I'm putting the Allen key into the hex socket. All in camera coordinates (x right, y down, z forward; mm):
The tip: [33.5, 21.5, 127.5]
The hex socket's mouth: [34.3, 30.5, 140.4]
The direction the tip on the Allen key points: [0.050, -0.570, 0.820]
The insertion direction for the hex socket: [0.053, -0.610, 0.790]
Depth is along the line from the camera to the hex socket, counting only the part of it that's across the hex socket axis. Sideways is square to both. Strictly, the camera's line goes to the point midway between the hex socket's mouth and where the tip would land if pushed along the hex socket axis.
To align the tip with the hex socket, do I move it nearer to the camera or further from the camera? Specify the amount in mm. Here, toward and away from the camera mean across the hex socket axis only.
14.5 mm further
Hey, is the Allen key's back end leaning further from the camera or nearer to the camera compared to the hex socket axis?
nearer
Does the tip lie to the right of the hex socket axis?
yes
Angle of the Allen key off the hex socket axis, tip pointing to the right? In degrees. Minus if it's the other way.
-1.0
